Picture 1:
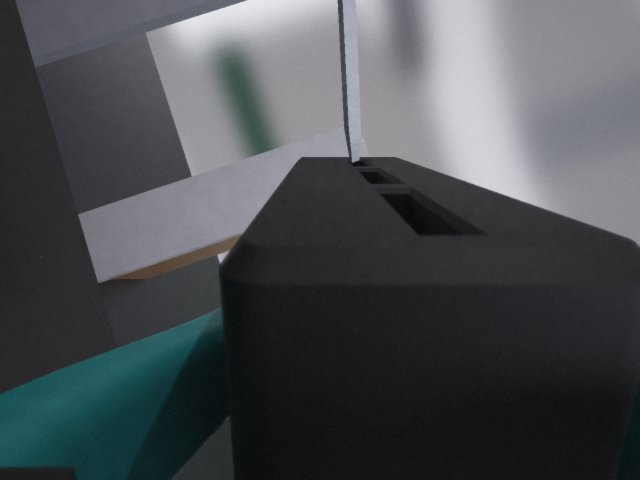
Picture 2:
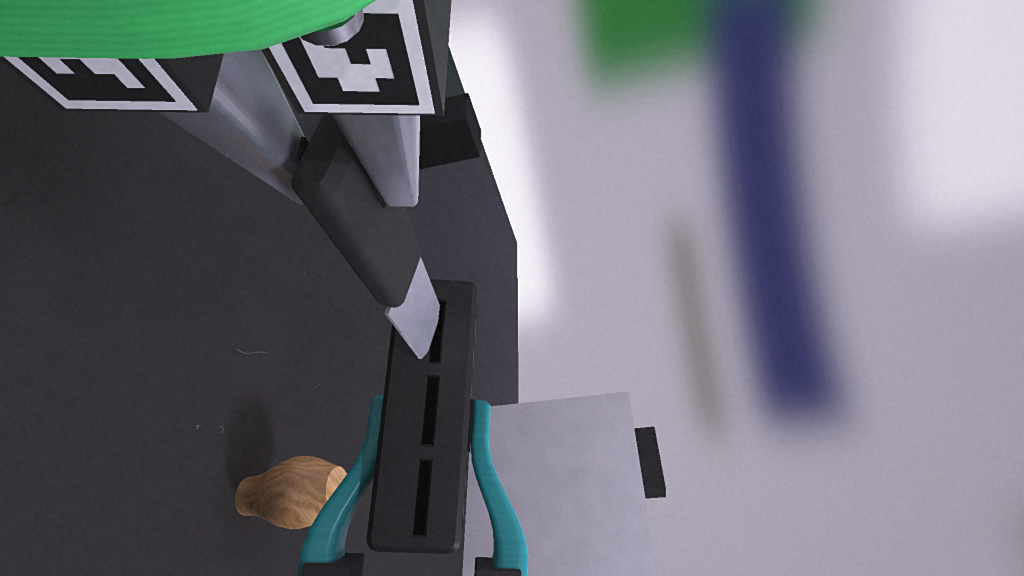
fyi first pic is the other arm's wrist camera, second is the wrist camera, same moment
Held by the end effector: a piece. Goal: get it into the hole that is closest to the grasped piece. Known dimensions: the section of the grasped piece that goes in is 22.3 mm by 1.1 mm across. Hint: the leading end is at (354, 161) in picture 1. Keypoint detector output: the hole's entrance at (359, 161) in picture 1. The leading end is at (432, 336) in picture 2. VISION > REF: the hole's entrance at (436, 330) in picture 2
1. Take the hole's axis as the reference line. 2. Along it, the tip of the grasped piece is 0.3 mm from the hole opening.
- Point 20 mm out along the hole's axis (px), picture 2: (433, 318)
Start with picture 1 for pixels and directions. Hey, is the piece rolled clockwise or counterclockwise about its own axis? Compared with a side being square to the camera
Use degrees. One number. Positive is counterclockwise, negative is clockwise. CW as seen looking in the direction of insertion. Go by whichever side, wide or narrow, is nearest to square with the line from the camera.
-8
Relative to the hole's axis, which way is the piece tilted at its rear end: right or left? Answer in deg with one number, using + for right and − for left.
-4
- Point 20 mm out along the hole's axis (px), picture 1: (362, 81)
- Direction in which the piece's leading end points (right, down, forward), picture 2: [-0.01, 0.34, 0.94]
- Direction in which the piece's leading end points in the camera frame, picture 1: [0.07, 0.97, 0.23]
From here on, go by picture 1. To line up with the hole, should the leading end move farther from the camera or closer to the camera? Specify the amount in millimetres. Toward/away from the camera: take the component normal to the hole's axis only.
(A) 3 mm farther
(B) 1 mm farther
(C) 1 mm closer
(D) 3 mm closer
A
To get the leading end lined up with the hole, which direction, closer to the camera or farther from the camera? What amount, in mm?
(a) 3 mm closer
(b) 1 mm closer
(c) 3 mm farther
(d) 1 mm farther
c
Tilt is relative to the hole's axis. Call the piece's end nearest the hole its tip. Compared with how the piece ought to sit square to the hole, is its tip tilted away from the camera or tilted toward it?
Toward it
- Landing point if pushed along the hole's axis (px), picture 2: (432, 336)
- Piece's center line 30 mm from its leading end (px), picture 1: (349, 35)
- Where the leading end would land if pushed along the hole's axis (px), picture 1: (354, 162)
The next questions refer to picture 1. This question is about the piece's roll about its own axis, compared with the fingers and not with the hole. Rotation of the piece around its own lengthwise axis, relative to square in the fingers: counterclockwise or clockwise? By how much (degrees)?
Clockwise, 15°
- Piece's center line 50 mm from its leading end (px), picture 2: (410, 295)
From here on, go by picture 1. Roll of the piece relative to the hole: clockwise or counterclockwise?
Clockwise
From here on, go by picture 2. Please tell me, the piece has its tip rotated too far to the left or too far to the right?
Too far to the right.
